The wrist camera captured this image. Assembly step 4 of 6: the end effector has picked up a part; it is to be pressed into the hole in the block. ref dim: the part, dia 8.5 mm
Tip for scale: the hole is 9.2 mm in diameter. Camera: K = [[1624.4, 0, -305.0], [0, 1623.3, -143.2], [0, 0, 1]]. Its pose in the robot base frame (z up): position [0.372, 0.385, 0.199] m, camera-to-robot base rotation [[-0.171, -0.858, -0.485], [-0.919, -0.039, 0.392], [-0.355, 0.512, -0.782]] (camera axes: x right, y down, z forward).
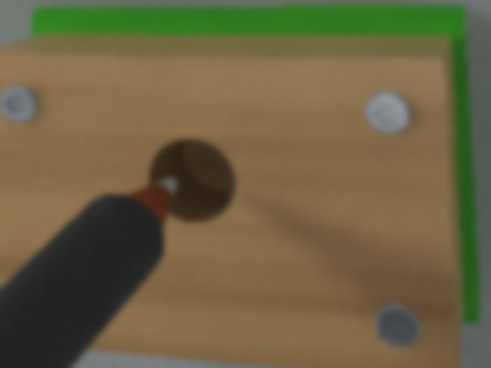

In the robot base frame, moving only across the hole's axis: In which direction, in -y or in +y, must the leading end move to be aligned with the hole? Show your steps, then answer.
Move right ≈ 1.0 mm, along [0.07, -1.00, 0.02]
Move down in the image ≈ 0.8 mm, along [-0.84, -0.05, 0.54]
y: 1.0 × -1.0 + 0.8 × -0.05 = -1.0 mm
Answer: -y
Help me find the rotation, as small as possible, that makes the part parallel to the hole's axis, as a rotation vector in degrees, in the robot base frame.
[4, 9, -3]
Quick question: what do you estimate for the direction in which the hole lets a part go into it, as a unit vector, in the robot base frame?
[-0.54, -0.05, -0.84]
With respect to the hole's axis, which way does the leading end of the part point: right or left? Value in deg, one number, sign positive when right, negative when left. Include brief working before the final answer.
Leading end at [171, 182]
30 mm back along its center line: [80, 279]
If it were straight, that would be at [112, 233]
The difference has a component of 34.1 px left
At about 11.38 px/mm, that's 34.1 / 11.38 = 3.0 mm
Its rear end leans asin(3.0 / 30) = 6° that way, so its leading end points right
Answer: +6
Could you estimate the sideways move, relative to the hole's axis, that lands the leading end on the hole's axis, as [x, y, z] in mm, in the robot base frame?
[-0.6, -1.0, 0.4]
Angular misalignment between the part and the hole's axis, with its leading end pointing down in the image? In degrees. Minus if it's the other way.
-8
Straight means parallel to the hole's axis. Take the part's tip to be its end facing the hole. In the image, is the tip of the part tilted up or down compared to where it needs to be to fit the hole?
up
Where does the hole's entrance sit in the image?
[191, 180]
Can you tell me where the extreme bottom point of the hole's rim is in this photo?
[192, 223]
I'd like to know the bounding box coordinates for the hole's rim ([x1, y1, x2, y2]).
[148, 138, 235, 223]
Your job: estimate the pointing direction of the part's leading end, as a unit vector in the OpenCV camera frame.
[0.52, -0.12, 0.85]
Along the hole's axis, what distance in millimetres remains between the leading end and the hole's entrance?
Hard to tell from nearly end-on: roughly 0 to 19 mm. A side view would settle it.
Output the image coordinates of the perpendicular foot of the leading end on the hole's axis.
[181, 190]
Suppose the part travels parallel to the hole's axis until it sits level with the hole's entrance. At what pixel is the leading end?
[182, 173]
